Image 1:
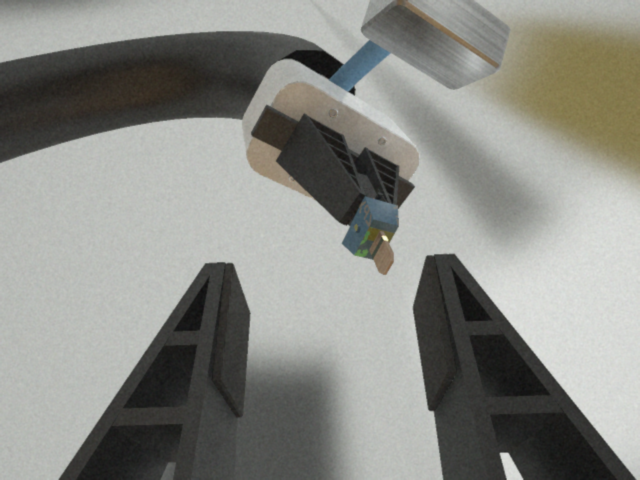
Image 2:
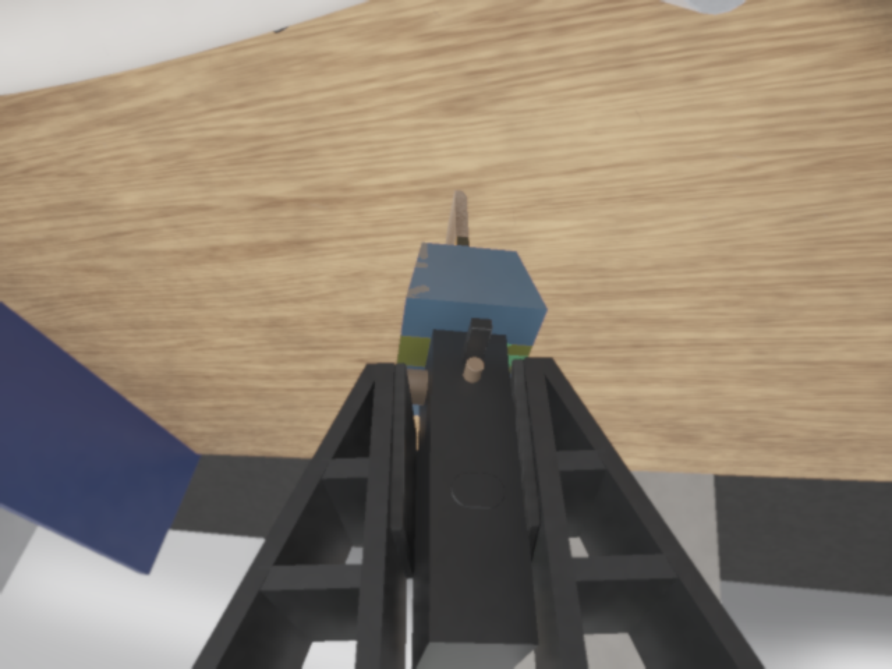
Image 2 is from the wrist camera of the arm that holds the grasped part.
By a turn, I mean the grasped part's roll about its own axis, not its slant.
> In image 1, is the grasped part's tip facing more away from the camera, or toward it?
Toward

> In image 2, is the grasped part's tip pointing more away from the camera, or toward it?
Away

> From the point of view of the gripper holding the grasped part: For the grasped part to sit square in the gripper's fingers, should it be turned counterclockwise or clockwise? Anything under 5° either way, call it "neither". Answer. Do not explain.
Counterclockwise

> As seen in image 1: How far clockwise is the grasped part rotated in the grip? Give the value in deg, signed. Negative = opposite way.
-10
